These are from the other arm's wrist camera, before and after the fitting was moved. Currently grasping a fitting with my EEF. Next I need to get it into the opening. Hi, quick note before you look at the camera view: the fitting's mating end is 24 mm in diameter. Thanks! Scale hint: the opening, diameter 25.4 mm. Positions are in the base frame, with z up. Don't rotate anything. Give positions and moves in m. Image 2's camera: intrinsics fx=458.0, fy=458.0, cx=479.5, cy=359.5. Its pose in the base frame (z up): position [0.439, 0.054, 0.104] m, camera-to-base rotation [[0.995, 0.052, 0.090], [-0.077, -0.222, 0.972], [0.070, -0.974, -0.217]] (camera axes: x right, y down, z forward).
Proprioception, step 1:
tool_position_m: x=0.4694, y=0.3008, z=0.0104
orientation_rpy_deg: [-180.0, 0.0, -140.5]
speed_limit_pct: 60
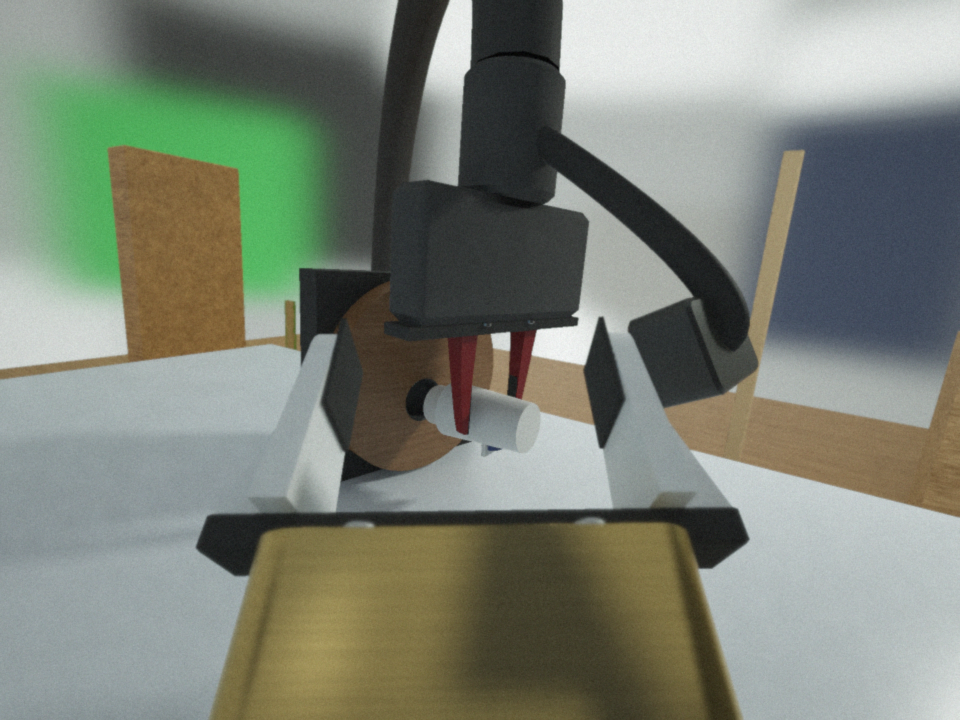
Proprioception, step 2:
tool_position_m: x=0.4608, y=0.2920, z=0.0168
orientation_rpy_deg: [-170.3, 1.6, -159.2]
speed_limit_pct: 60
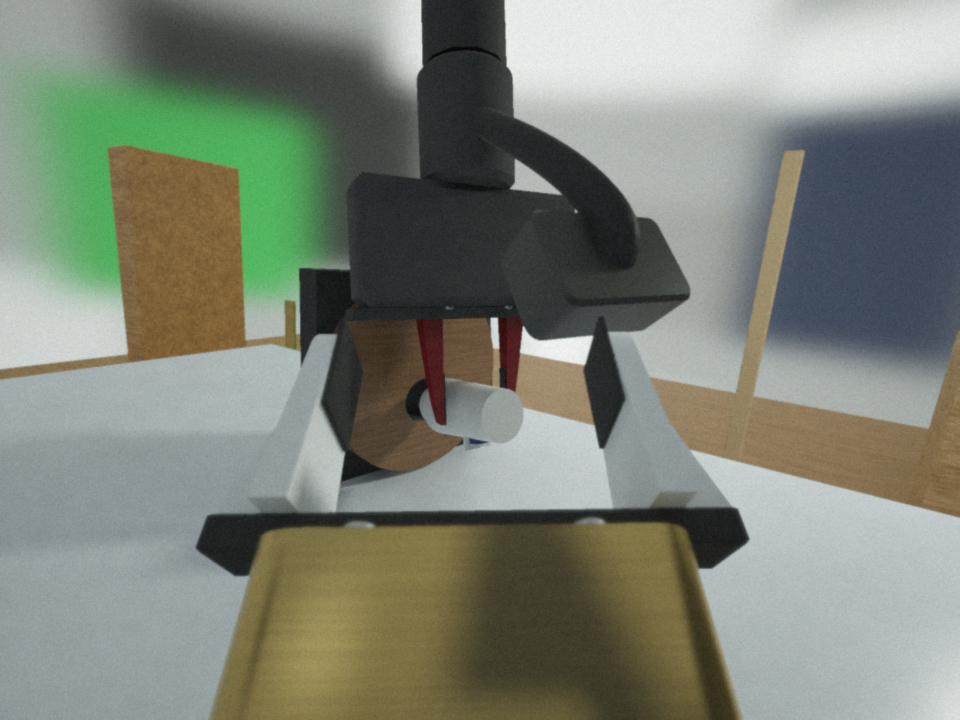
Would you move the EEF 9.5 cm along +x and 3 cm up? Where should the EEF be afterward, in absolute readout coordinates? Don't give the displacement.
x=0.5558, y=0.2920, z=0.0468
